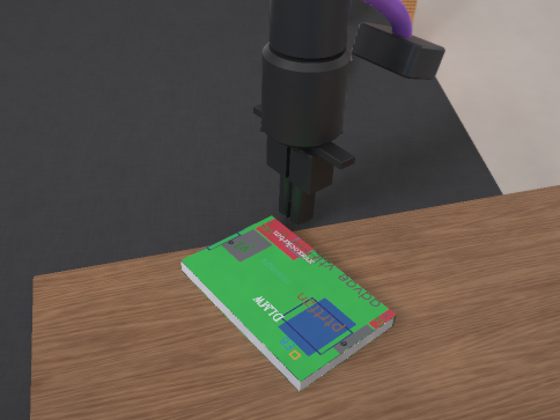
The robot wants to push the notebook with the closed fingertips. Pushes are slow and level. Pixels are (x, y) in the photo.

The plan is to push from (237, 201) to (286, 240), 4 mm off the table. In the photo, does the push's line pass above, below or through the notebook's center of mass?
Above it

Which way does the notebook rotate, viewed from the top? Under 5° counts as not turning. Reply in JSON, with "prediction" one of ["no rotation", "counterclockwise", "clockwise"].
{"prediction": "clockwise"}
